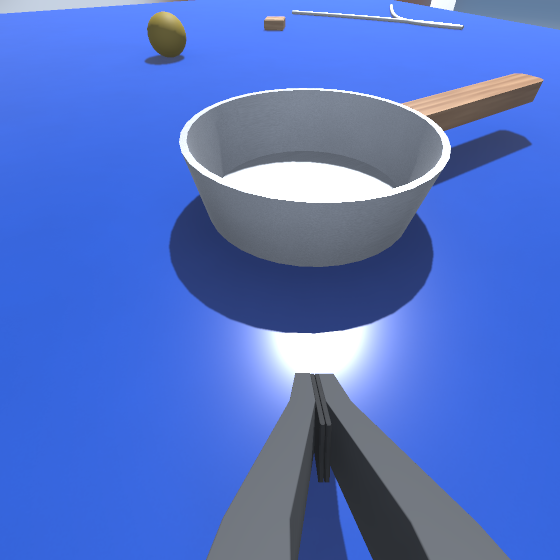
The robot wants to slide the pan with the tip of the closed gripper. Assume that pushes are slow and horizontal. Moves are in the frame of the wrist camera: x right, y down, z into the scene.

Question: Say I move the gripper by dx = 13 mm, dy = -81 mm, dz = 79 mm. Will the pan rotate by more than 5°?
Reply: No

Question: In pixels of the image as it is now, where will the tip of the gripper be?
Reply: (322, 199)

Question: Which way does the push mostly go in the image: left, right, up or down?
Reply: up

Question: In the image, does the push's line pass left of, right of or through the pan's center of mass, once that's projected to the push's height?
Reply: Through it

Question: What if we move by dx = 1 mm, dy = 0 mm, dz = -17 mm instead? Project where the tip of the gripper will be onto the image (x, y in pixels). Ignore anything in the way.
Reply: (324, 417)

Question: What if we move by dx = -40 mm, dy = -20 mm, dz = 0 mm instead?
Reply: (186, 331)

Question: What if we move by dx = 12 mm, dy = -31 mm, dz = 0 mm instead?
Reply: (350, 298)

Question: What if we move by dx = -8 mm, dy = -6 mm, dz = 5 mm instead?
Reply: (289, 372)
